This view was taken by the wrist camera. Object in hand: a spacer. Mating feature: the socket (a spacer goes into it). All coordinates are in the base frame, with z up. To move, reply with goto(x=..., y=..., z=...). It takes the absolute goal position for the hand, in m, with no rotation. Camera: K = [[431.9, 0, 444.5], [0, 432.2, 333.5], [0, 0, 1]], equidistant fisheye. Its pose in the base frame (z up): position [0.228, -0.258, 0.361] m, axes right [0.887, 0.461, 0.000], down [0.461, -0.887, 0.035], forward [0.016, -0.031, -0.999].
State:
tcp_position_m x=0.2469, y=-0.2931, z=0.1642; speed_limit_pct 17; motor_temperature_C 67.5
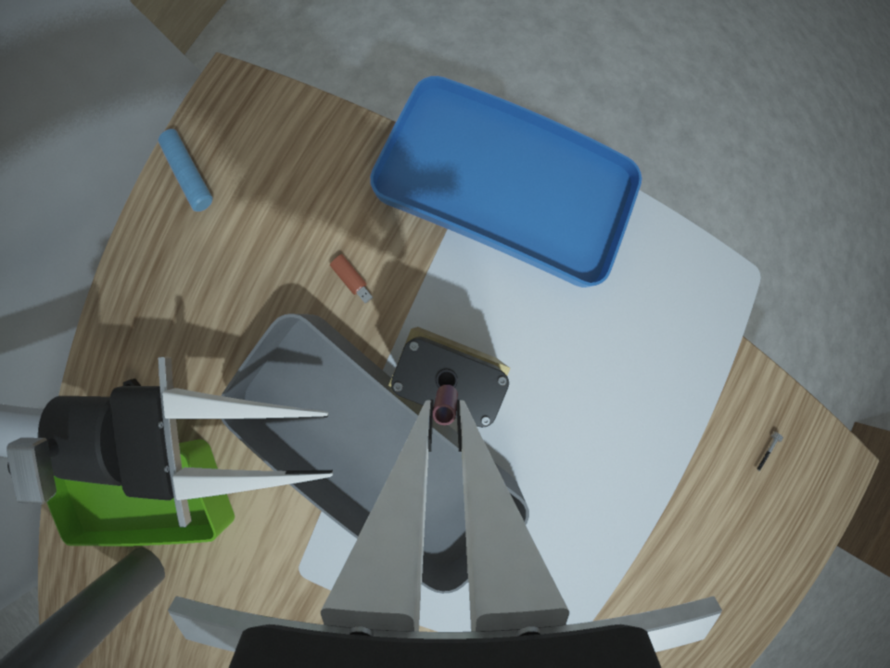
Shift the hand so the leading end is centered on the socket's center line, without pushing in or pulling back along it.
goto(x=0.2469, y=-0.2931, z=0.1642)
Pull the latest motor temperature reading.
67.5 C
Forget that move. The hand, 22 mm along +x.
goto(x=0.2689, y=-0.2931, z=0.1642)
